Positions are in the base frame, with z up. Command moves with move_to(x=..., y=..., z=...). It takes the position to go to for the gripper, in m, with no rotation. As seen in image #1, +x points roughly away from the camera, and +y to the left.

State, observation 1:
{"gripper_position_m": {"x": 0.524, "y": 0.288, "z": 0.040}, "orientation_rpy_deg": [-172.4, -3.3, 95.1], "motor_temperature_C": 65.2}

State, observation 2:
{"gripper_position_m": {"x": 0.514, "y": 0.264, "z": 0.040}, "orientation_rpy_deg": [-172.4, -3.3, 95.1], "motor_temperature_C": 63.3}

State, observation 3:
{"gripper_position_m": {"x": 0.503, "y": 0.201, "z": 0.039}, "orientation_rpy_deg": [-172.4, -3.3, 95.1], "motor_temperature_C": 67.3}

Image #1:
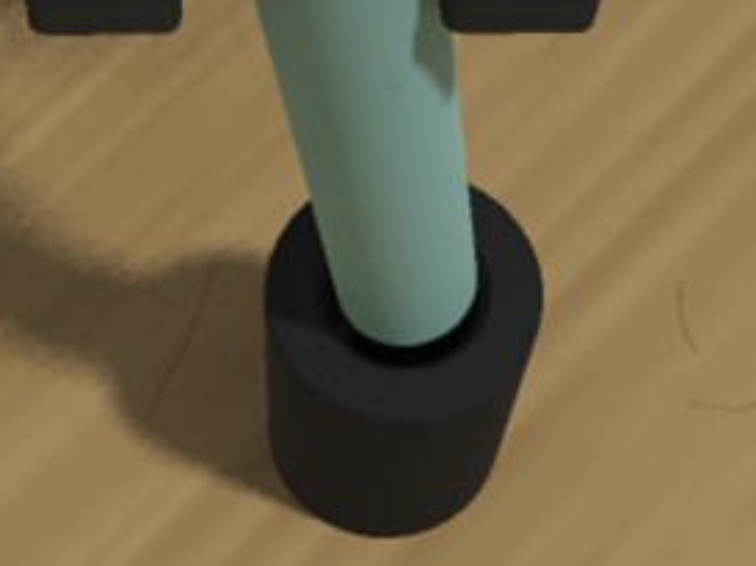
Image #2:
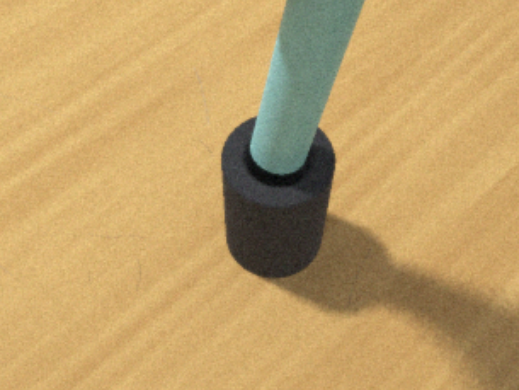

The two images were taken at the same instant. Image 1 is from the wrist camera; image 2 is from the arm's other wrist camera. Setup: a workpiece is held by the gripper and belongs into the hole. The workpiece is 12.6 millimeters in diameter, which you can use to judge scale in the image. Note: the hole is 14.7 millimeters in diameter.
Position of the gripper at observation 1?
{"x": 0.524, "y": 0.288, "z": 0.040}
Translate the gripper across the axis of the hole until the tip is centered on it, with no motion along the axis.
move_to(x=0.503, y=0.201, z=0.039)
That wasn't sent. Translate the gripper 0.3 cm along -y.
move_to(x=0.503, y=0.198, z=0.039)
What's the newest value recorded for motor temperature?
67.3 C
